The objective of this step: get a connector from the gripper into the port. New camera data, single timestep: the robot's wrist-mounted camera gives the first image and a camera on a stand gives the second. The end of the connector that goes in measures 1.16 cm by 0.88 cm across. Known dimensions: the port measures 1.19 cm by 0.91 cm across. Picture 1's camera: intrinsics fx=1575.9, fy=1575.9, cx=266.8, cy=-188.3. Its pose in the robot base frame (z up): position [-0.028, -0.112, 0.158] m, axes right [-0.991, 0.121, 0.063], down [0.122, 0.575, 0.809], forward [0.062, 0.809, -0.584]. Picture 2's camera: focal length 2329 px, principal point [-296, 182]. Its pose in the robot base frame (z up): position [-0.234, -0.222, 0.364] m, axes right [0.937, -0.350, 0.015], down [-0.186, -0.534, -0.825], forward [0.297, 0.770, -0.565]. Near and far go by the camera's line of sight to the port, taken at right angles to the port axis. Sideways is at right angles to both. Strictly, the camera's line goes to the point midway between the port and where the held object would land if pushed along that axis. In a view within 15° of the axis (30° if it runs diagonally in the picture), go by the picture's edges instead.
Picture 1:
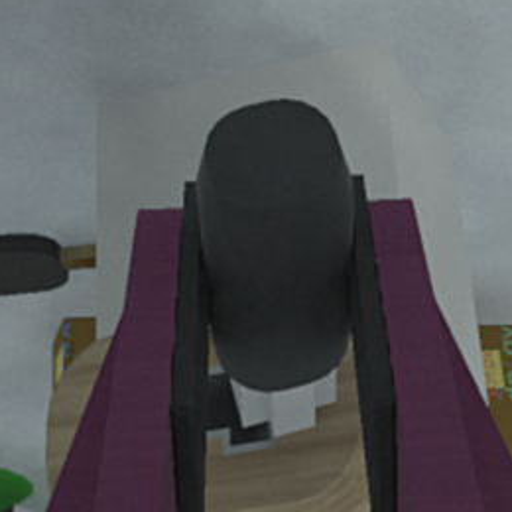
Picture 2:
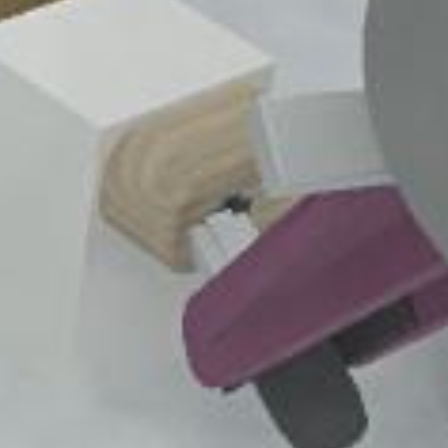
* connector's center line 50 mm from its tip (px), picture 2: [327, 424]
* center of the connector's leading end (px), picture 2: [216, 231]
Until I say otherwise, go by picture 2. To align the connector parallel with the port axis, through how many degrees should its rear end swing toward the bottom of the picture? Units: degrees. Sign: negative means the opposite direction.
-20
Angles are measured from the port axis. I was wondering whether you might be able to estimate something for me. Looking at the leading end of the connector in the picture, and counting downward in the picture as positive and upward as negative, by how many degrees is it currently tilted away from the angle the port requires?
-20°
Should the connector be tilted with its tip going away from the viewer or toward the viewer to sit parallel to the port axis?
toward
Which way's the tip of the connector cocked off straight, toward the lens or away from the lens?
Away
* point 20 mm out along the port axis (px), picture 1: [185, 353]
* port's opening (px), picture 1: [247, 396]
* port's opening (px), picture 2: [228, 219]
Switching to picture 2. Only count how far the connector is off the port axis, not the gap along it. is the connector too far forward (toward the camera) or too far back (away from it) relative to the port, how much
too far forward, 4.5 mm
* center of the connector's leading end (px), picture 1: [282, 389]
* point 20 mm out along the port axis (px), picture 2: [302, 270]
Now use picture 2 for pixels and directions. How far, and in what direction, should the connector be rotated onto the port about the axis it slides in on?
14 degrees clockwise
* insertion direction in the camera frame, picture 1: [0.34, 0.53, 0.77]
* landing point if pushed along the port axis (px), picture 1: [288, 394]
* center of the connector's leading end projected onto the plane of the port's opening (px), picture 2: [208, 225]
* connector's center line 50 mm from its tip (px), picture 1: [273, 165]
